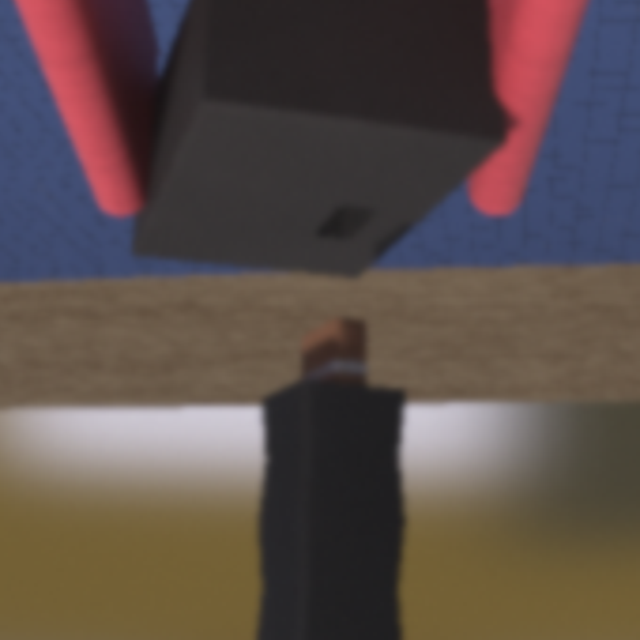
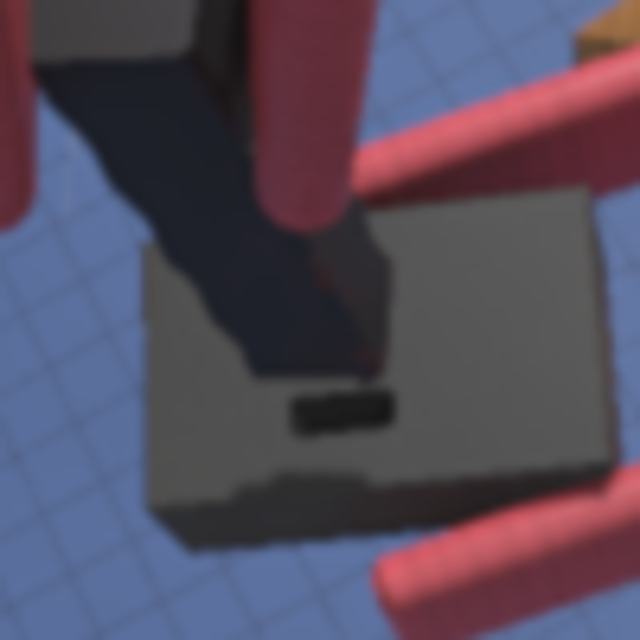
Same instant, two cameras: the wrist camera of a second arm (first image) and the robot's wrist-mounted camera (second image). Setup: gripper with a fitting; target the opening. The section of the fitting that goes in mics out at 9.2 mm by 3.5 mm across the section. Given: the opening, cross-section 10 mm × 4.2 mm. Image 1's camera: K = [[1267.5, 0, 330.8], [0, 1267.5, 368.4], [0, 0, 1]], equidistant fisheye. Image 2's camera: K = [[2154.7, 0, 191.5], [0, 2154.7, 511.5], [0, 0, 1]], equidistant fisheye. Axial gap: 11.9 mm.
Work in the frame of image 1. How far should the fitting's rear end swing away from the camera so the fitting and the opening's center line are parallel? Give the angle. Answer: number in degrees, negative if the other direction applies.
0
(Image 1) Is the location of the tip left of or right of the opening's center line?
left
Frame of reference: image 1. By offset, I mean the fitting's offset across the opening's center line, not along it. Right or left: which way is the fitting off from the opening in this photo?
It's off to the left.
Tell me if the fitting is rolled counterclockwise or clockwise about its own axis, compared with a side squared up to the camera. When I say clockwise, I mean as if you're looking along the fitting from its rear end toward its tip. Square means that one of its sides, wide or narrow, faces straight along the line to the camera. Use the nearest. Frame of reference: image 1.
clockwise
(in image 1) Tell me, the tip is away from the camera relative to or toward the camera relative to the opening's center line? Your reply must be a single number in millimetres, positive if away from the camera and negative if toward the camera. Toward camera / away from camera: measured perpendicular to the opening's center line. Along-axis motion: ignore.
-3
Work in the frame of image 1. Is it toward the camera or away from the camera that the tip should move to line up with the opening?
away
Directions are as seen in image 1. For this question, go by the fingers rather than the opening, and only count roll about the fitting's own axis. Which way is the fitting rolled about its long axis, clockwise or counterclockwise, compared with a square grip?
clockwise
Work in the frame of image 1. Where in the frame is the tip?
[333, 329]
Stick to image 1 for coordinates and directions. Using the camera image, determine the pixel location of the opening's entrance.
[345, 223]
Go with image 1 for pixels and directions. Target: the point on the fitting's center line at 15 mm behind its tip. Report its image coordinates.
[331, 483]
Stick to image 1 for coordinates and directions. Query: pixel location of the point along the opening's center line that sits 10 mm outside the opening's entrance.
[344, 317]
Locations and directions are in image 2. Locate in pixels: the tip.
[338, 345]
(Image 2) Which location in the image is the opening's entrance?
[341, 412]
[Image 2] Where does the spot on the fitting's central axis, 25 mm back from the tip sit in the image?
[266, 229]
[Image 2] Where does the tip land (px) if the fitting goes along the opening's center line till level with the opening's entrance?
[366, 391]
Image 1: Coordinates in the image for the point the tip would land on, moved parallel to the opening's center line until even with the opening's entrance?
[336, 213]
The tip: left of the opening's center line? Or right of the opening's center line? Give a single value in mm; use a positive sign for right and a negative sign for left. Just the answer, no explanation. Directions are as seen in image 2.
2
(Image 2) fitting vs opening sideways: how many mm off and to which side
2 mm, right
